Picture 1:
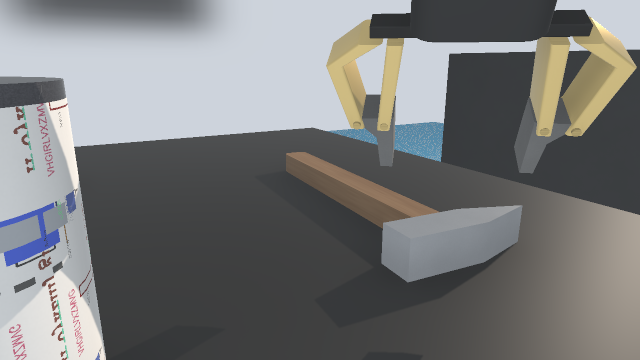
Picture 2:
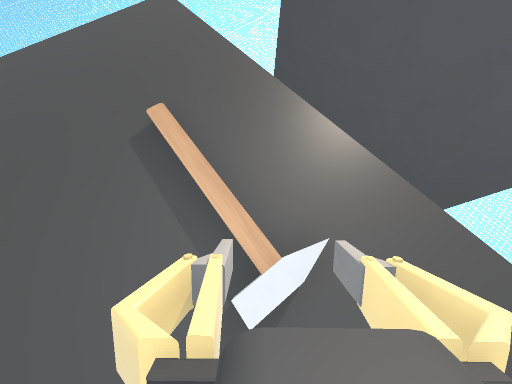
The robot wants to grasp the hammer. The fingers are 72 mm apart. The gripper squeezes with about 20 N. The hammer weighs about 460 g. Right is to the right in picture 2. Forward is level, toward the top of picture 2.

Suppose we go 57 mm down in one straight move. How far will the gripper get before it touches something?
About 36 mm
